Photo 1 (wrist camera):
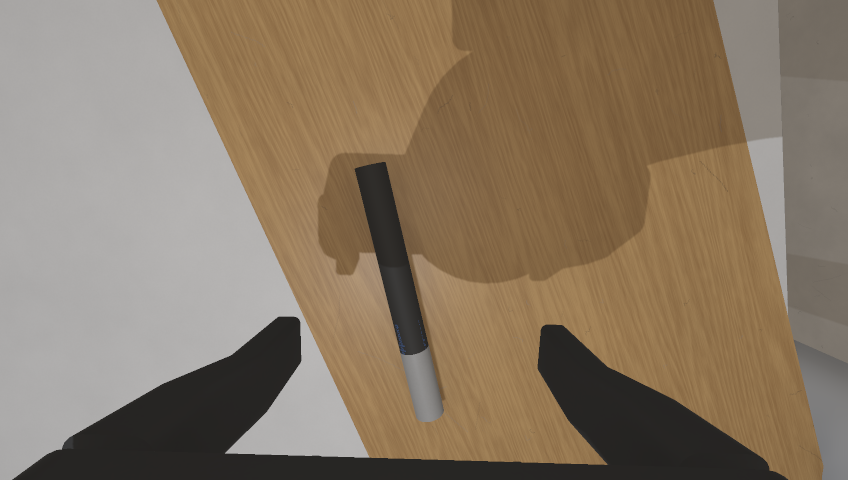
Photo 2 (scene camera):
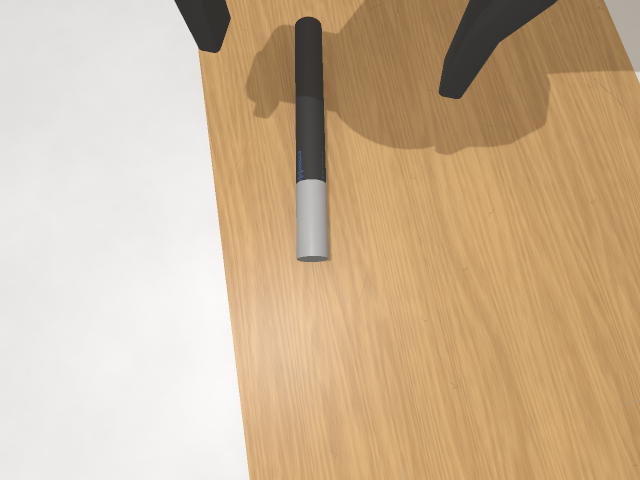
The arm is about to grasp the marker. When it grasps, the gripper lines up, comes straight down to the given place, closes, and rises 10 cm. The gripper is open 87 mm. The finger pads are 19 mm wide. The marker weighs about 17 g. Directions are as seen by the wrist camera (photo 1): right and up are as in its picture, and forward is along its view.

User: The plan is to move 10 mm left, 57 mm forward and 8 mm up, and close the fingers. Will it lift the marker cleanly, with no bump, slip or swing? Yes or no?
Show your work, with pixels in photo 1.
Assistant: Open fingertips: [318, 296] and [485, 301]
Their height above the table: 13 mm
Way in: clear.
The fingers overlap it by 3 mm from their tips.
They meet a corner or a slope.
That's too steep for friction to hold.
Answer: No

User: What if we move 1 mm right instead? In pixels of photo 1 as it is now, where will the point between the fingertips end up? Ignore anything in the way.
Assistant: [423, 344]

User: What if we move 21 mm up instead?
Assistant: [420, 287]

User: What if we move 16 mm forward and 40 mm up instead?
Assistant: [420, 235]

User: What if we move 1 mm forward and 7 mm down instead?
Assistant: [420, 364]

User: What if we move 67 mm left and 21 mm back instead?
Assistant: [201, 364]

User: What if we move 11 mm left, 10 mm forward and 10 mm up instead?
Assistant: [392, 313]

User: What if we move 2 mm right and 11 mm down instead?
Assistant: [425, 376]
